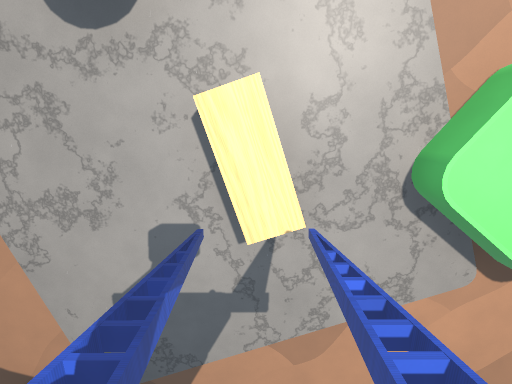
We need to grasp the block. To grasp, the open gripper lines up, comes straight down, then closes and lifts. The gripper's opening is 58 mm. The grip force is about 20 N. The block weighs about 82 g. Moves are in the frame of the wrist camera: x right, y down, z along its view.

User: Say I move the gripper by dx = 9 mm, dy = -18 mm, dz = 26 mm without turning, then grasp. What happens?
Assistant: The fingers miss it, and close on air.
